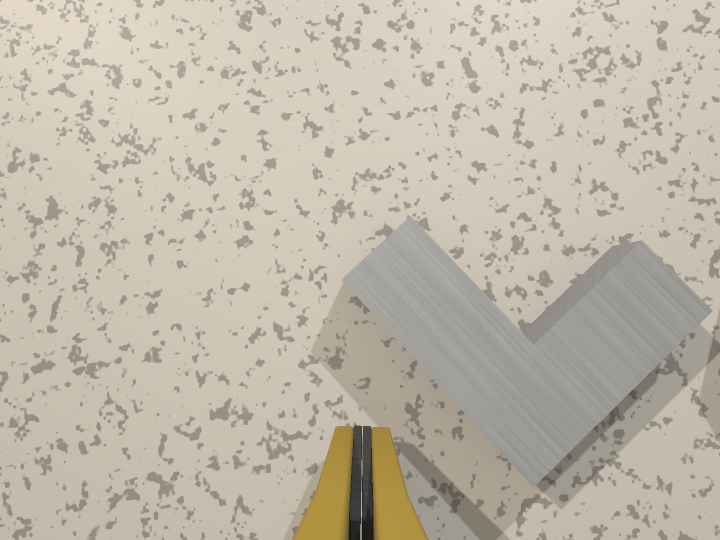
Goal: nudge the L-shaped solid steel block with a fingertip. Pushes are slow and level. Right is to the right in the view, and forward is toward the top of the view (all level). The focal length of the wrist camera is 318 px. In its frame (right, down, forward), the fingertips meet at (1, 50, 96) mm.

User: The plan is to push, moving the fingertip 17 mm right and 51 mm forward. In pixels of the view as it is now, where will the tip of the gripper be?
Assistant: (416, 266)

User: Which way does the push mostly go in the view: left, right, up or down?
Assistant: up

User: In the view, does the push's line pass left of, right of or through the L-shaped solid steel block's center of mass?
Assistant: Left of it

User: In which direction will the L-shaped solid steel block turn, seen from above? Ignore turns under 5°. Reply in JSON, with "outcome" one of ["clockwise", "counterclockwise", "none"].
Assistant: {"outcome": "clockwise"}

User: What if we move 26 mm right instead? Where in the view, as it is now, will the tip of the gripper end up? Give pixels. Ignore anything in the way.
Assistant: (449, 434)
